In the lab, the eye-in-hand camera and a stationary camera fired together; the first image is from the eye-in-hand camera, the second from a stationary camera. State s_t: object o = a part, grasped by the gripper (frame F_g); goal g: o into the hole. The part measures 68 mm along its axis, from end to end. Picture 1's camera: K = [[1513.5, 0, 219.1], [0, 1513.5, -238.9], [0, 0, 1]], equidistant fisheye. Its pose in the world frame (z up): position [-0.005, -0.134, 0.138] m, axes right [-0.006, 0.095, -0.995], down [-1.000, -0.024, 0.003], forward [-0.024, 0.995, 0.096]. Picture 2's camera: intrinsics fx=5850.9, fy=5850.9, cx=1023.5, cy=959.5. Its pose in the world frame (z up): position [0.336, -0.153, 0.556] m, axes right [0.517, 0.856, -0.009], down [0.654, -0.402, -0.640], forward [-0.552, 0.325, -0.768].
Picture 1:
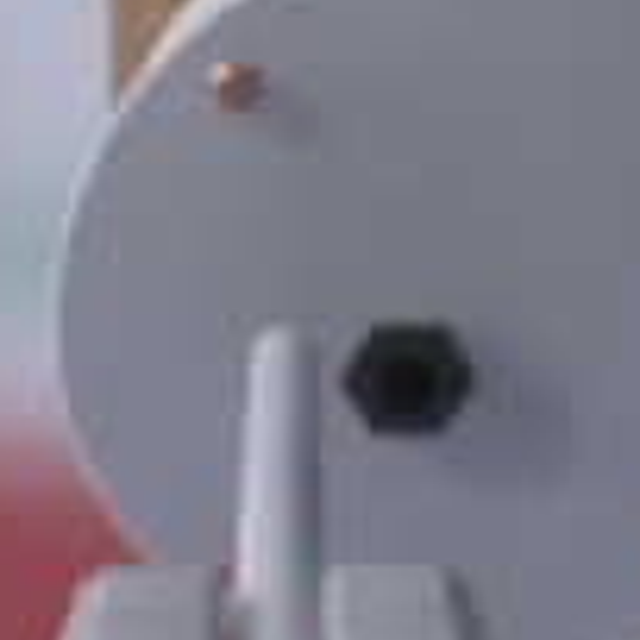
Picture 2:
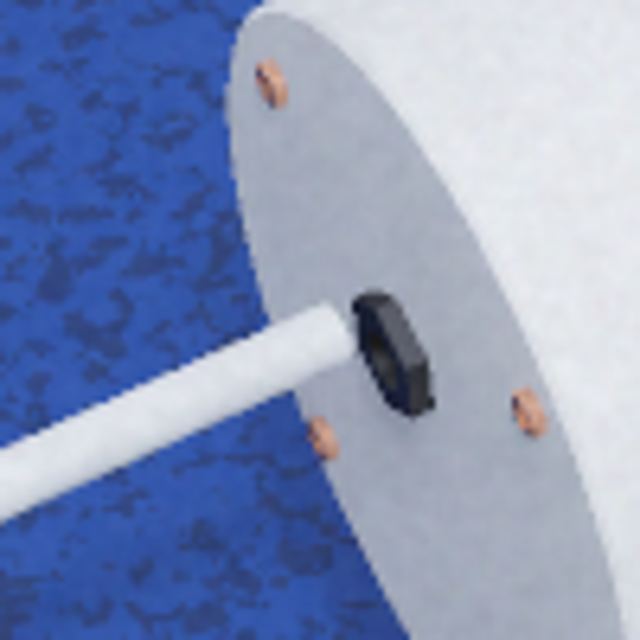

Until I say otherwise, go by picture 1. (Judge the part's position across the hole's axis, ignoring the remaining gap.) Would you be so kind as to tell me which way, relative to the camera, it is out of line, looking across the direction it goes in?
Toward the camera
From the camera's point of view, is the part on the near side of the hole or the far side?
The near side.
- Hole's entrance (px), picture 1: [408, 385]
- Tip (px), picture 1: [285, 356]
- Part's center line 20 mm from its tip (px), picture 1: [283, 446]
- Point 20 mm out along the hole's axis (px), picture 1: [413, 475]
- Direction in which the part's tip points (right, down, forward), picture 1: [0.05, -0.02, 1.00]
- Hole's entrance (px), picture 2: [382, 358]
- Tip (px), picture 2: [338, 331]
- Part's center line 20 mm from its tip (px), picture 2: [160, 412]
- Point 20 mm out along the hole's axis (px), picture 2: [207, 430]
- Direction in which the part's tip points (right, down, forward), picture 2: [0.85, -0.44, 0.29]
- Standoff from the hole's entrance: 0.68 cm
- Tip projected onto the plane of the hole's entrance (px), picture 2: [398, 307]
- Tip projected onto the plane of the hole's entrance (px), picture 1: [289, 330]
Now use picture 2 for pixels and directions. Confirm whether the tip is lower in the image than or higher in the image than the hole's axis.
Higher
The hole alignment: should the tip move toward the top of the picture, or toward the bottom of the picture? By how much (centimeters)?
0.42 cm down
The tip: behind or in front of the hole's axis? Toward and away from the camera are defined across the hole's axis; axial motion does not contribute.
In front
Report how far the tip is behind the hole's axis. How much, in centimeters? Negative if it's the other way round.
-1.31
